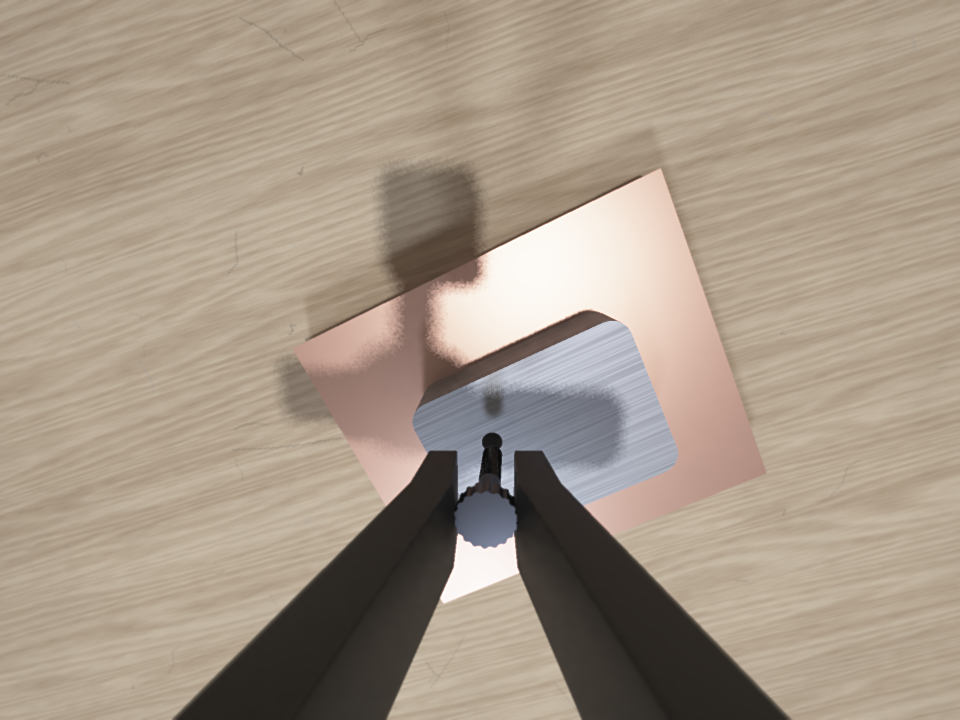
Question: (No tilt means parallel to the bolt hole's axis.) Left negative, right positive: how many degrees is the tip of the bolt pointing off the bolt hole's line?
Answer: 3°
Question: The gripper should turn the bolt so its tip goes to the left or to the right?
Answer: So the tip goes to the left.
